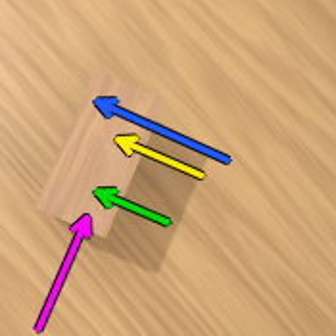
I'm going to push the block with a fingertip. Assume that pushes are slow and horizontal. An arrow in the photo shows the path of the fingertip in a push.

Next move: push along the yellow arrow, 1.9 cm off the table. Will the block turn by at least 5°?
Yes.

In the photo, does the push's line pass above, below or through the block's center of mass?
Above it

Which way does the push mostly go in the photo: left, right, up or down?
left
